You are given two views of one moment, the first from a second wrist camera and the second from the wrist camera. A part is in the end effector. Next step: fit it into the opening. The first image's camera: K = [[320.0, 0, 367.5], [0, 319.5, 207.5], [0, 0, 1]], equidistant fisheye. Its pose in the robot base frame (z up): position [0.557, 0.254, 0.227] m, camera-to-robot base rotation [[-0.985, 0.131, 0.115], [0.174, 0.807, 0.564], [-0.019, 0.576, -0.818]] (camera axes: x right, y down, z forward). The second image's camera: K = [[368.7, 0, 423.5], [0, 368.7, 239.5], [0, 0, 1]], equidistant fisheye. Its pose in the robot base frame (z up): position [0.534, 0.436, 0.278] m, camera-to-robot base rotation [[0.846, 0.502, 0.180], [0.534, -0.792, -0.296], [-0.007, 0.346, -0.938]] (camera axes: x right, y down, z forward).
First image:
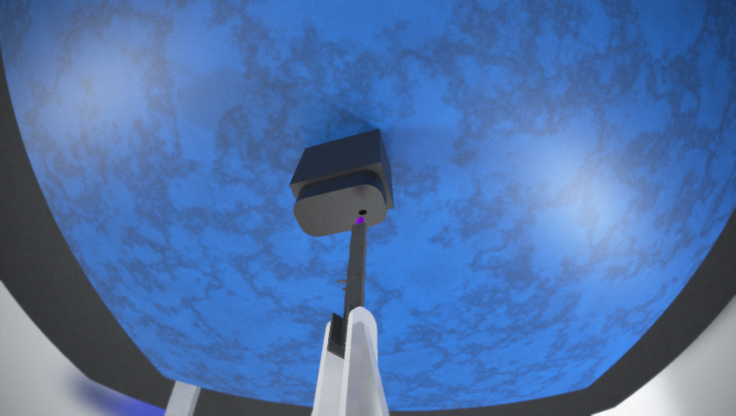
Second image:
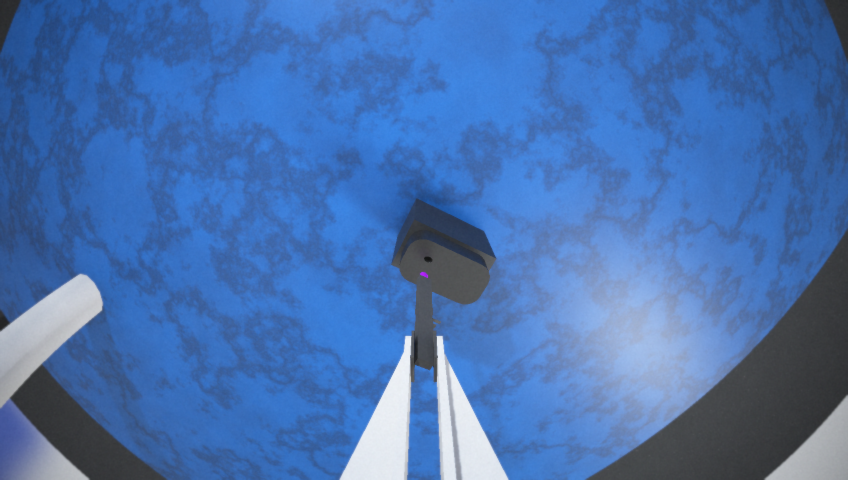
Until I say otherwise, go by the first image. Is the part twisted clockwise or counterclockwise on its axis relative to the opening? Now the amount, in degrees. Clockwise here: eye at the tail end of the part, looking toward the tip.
Hard to tell from this view: probably between 17 deg clockwise and 15 deg counterclockwise. I'd look again from closer, or from another side.
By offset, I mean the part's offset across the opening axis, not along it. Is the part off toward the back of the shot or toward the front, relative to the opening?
Toward the front
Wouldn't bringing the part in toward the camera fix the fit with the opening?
No
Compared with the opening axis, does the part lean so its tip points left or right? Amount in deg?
0 deg
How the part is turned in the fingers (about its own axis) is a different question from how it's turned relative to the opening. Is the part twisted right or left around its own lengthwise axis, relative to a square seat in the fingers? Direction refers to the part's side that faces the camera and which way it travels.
Right
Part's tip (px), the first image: (360, 219)
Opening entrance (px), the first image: (362, 212)
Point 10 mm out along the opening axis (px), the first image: (362, 222)
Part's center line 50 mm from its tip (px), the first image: (355, 288)
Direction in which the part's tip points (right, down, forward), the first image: [0.03, -0.58, 0.82]
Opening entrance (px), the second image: (428, 259)
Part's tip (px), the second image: (424, 274)
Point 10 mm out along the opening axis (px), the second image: (428, 266)
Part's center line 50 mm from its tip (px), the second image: (424, 322)
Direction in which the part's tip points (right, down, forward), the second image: [0.00, -0.35, 0.94]
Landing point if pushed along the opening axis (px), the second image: (424, 265)
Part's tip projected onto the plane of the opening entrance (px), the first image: (361, 206)
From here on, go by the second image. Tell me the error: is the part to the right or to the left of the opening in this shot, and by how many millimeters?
To the left, 2 millimeters
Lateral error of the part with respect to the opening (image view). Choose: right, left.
Left
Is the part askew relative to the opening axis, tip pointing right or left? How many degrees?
0 deg
